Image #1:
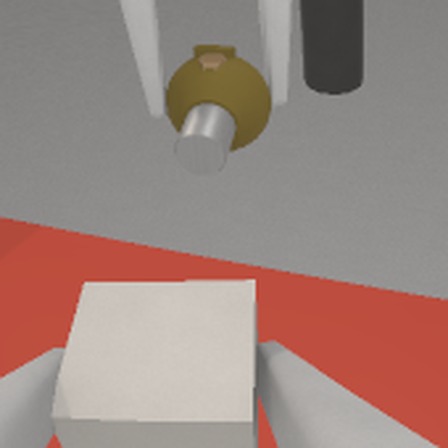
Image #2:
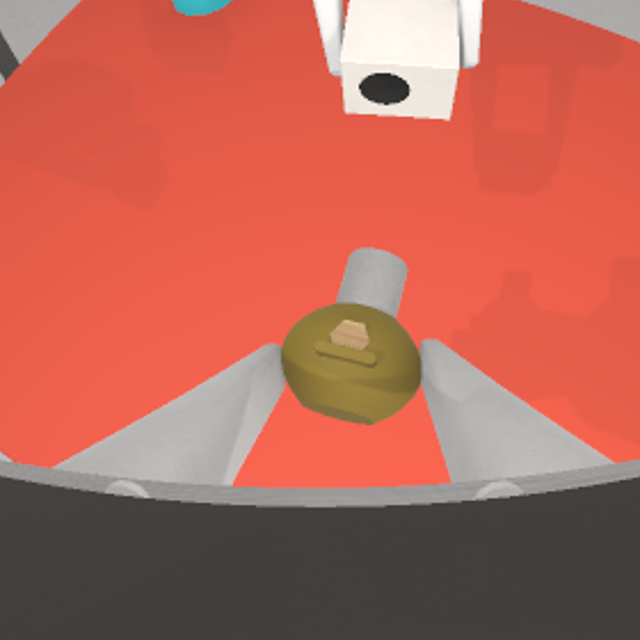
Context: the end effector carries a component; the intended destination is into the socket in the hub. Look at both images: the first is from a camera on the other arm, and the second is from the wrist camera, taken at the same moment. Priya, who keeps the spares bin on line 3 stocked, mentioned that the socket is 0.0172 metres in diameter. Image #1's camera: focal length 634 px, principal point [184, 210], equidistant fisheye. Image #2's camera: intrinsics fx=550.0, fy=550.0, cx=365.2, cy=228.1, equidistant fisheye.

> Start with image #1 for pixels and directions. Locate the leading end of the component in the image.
[199, 155]
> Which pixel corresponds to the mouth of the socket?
[195, 321]
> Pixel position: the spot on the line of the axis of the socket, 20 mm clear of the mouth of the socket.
[201, 262]
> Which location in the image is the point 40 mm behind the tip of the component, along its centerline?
[223, 87]
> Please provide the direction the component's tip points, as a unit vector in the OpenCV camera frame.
[-0.23, 0.67, -0.70]
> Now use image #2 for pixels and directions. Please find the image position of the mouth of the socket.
[384, 89]
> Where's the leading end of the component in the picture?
[378, 262]
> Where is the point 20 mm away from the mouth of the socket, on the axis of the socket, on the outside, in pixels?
[380, 138]
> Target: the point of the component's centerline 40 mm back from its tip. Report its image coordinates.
[340, 402]
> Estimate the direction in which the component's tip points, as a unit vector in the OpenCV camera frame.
[0.25, -0.85, 0.46]
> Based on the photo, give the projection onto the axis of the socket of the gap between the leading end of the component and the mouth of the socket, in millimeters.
63.4 mm
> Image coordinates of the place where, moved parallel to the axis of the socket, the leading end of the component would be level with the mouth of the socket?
[393, 81]
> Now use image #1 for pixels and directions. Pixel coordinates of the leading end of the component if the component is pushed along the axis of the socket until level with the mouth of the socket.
[180, 309]
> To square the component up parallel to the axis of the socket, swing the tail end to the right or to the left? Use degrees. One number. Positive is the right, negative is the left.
-8.1
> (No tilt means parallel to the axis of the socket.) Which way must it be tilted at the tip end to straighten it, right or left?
right
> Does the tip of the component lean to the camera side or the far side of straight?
It leans to the far side, by 5.8°.
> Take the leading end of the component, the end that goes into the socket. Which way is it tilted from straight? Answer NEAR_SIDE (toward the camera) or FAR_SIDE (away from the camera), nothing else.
FAR_SIDE
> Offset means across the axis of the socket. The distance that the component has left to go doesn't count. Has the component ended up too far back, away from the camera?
No
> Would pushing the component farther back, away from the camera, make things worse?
No
